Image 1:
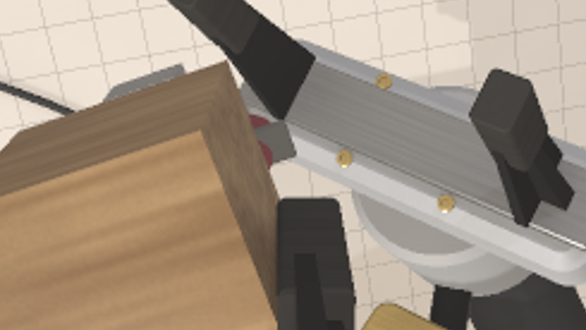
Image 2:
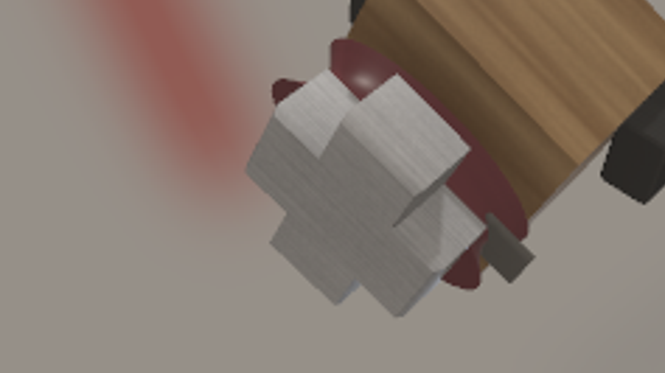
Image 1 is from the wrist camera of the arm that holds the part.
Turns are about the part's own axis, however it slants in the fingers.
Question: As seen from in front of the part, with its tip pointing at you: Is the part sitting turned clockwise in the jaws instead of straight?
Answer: Yes

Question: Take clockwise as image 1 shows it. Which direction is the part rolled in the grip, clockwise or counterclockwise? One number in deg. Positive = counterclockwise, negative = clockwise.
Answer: 20

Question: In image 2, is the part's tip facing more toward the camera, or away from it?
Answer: Toward

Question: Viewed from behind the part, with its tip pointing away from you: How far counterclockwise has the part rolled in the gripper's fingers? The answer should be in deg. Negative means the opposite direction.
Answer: 20

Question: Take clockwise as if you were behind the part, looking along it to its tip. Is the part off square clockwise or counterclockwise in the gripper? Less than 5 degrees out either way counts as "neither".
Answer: Counterclockwise
